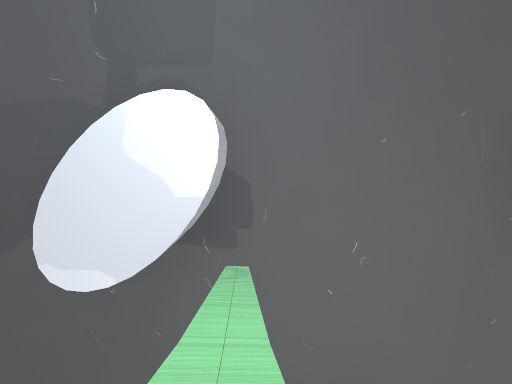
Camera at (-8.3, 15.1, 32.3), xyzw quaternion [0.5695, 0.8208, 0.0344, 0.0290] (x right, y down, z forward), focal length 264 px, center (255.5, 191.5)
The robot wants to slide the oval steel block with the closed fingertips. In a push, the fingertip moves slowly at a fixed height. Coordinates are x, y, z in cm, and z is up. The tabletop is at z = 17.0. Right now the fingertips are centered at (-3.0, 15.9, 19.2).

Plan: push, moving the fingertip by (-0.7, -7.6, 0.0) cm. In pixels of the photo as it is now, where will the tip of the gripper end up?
(101, 207)

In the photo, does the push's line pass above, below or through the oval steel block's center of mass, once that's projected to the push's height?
Below it

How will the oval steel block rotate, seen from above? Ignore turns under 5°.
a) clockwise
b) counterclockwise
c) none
a
